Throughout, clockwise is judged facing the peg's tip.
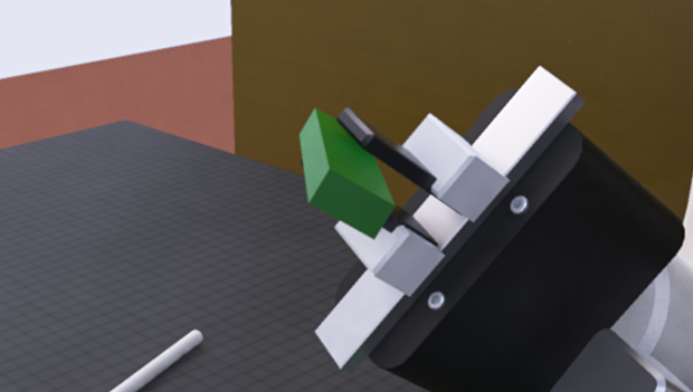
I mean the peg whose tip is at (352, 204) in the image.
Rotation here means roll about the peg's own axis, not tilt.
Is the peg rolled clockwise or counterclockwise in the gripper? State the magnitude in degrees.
counterclockwise, 8.7°
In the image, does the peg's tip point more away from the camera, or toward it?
toward
